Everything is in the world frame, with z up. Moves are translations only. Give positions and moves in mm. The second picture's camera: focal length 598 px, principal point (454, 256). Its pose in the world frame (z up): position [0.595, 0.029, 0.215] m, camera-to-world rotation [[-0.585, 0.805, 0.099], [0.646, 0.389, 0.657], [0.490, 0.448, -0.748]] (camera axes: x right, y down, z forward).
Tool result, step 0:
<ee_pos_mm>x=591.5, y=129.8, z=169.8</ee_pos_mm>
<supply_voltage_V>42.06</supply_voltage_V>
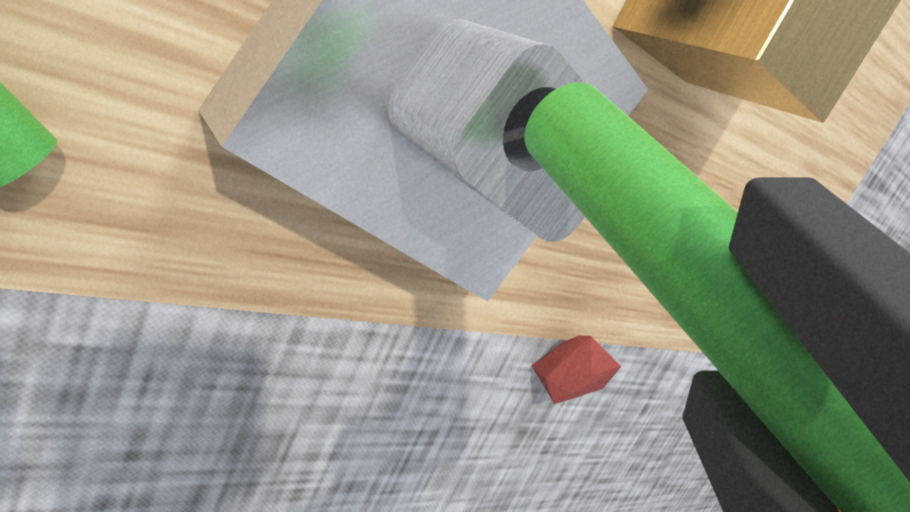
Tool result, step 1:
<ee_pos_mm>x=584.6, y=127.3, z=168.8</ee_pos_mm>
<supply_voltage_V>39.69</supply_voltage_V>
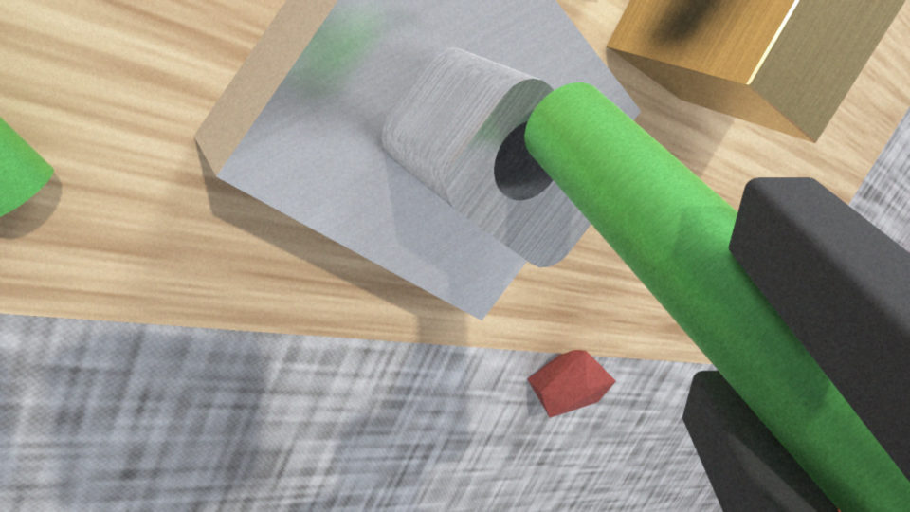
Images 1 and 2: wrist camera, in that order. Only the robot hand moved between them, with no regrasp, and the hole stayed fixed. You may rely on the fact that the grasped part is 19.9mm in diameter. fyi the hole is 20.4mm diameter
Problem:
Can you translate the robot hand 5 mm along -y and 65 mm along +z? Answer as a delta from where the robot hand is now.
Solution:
x=0.0, y=-5.0, z=65.0
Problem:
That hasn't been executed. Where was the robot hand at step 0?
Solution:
x=591.5, y=129.8, z=169.8
